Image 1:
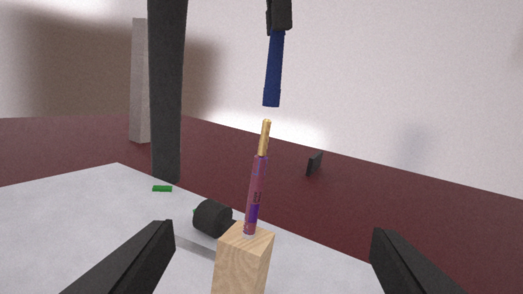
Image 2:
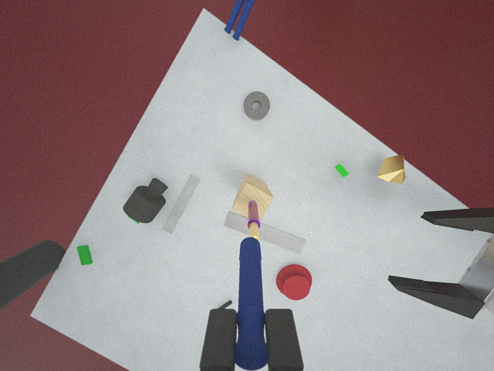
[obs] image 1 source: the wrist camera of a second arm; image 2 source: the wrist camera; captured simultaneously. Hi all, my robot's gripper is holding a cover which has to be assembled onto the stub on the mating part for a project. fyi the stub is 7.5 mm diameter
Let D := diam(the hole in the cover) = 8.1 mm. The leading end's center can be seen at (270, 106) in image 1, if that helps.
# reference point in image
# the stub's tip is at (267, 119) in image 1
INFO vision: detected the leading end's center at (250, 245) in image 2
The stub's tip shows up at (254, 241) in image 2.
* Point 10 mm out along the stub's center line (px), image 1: (269, 106)
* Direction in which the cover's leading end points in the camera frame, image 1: [-0.09, 0.96, 0.25]
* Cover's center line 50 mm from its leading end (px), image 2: (250, 306)
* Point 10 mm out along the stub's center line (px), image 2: (255, 247)
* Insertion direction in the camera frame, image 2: [0.01, -0.17, 0.99]
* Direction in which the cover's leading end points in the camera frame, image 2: [0.01, -0.24, 0.97]
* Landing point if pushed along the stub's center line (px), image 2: (250, 239)
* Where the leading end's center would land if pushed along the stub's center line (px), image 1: (268, 118)
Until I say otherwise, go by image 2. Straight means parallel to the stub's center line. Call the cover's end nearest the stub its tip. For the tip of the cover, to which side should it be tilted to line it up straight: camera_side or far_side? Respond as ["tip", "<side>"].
["tip", "far_side"]
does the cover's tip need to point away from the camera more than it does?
yes
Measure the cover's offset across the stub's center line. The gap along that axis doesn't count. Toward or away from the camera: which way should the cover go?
Away from the camera
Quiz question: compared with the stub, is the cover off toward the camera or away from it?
Toward it
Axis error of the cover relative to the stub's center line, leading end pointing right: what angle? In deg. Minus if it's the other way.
0
